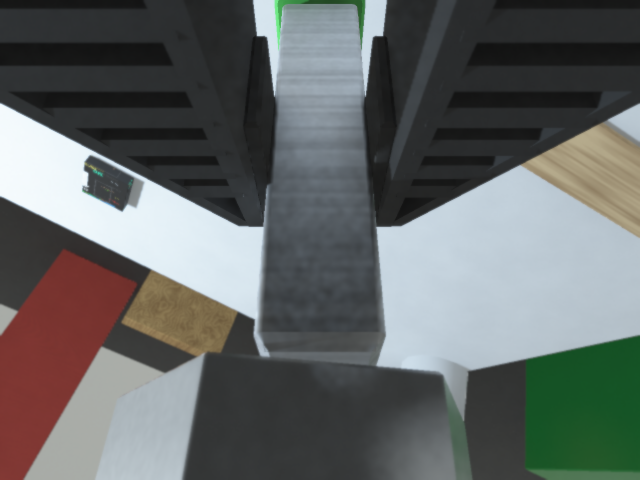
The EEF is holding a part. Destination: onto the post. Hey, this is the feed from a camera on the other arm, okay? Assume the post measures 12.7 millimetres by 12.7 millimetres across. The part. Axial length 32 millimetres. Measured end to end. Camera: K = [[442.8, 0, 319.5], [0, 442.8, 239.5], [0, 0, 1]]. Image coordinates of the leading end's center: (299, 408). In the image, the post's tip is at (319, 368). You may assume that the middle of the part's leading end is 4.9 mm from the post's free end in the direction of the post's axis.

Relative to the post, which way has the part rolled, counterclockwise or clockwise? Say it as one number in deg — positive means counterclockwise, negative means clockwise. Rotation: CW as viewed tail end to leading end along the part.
-10
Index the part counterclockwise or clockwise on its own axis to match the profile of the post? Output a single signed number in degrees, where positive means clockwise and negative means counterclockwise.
-10
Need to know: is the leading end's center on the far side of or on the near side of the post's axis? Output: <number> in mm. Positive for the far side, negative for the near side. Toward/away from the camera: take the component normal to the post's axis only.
-4.1
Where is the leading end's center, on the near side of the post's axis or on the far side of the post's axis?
near side
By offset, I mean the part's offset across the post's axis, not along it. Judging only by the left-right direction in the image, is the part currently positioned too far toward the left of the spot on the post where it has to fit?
Yes
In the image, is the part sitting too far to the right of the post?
No
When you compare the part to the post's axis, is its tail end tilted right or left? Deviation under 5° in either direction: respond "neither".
neither
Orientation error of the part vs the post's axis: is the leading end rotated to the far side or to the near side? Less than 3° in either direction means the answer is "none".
none
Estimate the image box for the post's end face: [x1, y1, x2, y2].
[264, 350, 375, 383]
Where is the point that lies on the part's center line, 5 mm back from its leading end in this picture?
(296, 469)
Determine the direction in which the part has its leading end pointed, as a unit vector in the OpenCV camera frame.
[0.03, -0.83, 0.55]
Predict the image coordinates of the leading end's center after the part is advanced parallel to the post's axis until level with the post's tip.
(301, 355)
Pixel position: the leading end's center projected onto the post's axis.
(319, 418)
